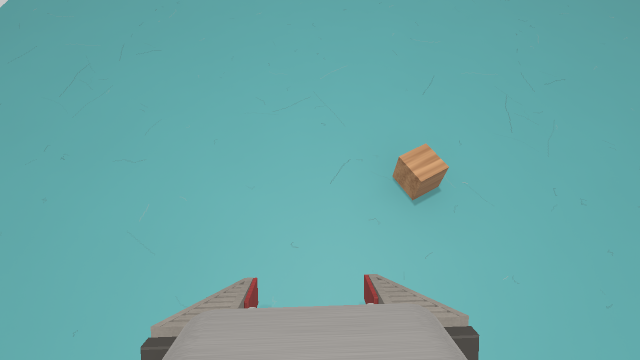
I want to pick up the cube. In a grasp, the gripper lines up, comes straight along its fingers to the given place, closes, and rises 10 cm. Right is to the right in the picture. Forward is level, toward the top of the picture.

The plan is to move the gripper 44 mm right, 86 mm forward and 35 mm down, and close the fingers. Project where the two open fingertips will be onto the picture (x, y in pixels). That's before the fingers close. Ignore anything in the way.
(345, 174) and (414, 172)

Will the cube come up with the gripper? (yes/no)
no

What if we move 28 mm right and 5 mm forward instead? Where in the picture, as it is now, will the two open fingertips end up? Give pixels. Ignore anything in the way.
(323, 279) and (426, 276)

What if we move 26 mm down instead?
(264, 305) and (357, 302)
